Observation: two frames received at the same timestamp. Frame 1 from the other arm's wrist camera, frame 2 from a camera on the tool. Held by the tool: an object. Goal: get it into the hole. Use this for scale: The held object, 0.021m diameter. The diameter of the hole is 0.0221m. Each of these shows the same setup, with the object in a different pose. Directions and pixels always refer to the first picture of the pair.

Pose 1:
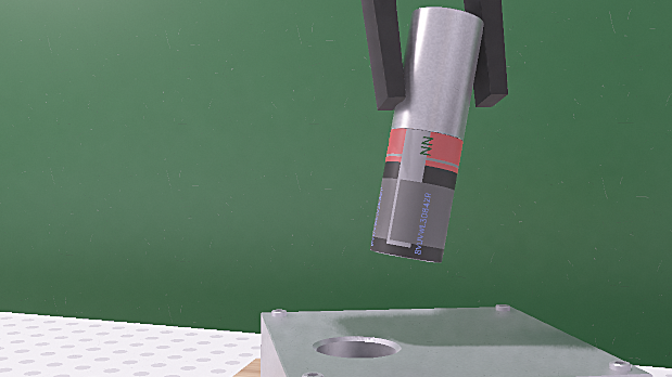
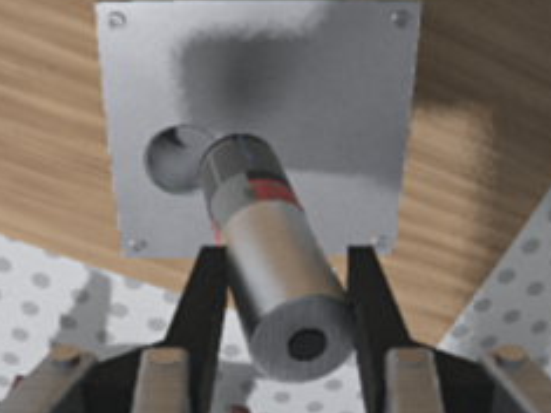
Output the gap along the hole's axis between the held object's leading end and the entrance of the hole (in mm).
23

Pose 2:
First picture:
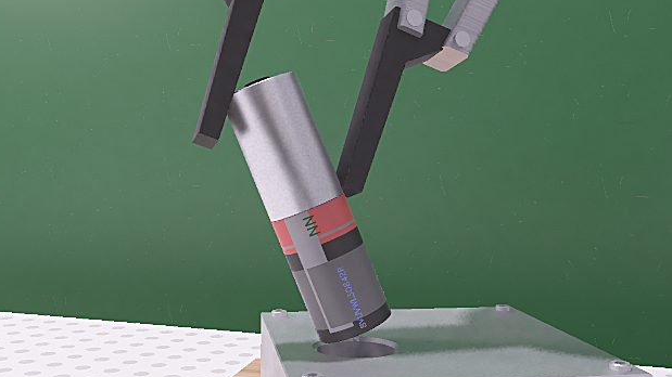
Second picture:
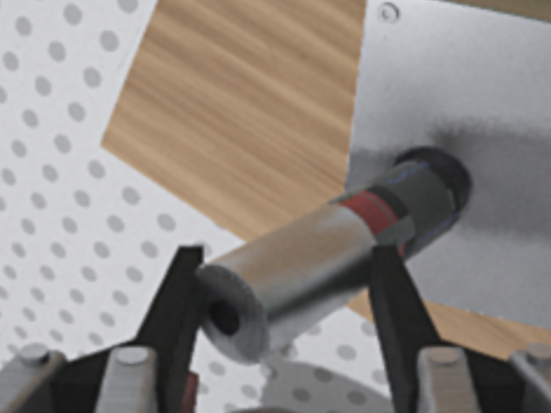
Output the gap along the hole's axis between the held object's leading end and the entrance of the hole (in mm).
5

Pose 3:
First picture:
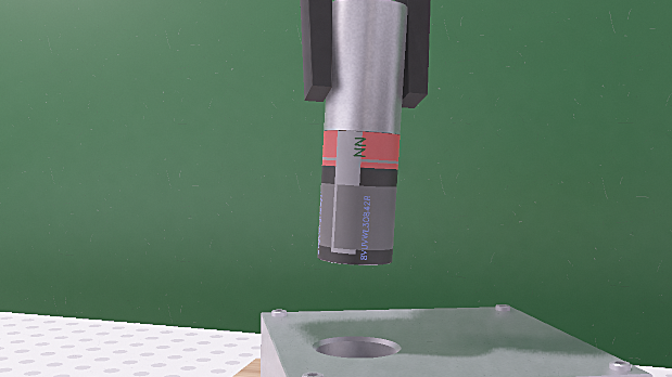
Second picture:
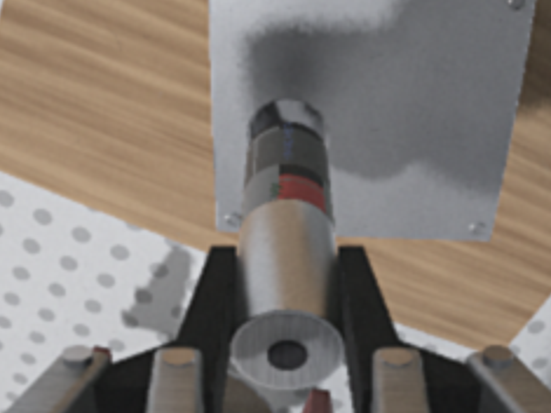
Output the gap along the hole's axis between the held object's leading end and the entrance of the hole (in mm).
23

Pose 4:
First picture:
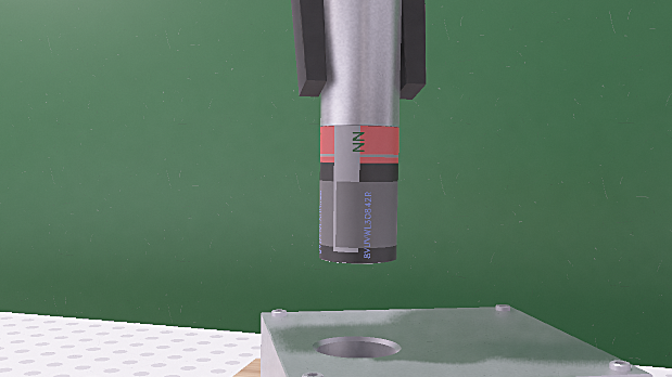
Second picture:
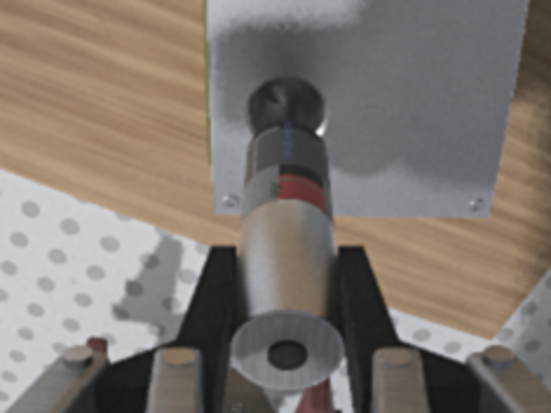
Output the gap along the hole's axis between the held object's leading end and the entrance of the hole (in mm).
24

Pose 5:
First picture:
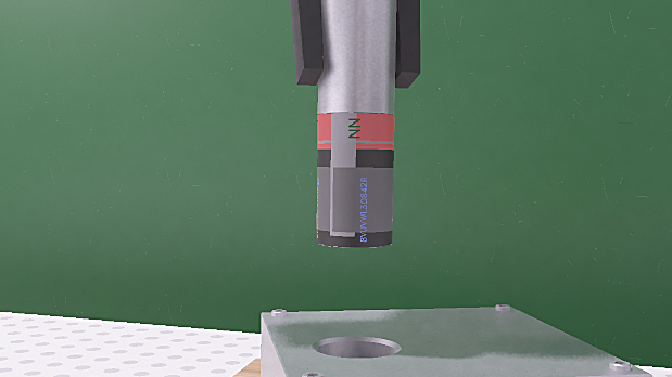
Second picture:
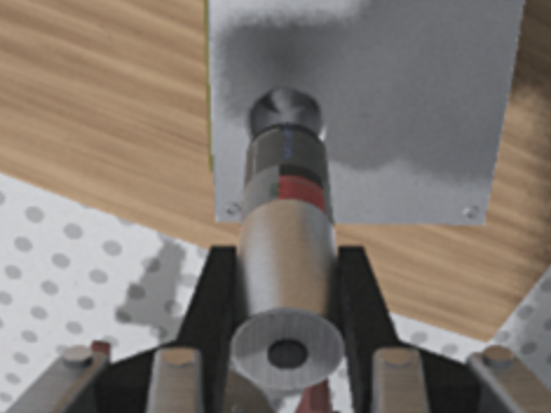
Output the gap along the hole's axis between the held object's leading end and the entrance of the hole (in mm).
28
